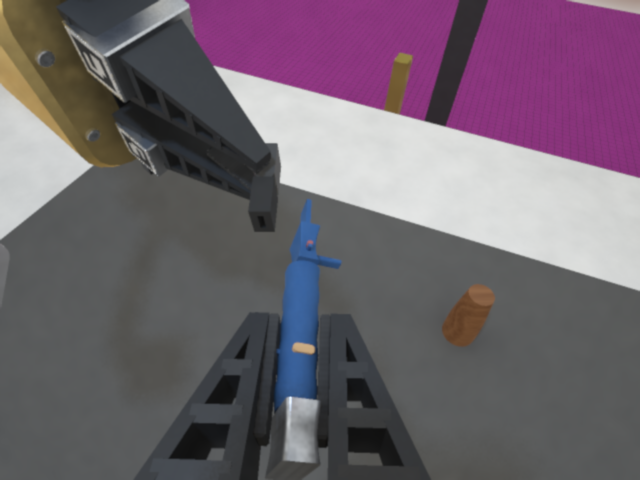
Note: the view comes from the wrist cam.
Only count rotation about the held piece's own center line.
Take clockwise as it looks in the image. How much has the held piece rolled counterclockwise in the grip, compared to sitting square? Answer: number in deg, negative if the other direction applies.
-19
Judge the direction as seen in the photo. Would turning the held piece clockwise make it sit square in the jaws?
no
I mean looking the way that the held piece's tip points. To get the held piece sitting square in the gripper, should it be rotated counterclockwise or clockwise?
counterclockwise
